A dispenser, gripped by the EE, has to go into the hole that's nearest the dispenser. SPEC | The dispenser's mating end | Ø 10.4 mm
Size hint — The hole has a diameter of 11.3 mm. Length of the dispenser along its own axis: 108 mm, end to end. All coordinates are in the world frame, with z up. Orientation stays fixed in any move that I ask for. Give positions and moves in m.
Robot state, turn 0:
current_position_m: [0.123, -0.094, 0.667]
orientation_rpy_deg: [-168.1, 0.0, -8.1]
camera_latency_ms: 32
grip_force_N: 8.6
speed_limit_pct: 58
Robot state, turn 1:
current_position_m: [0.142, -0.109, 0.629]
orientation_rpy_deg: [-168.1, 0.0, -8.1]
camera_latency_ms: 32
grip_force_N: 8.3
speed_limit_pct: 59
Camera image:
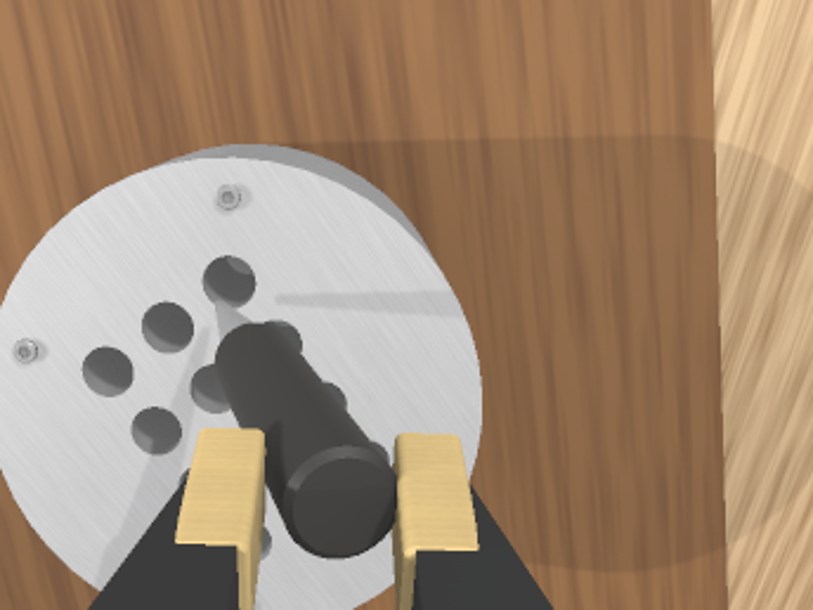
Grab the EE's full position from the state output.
[0.142, -0.109, 0.629]
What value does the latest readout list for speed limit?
59%
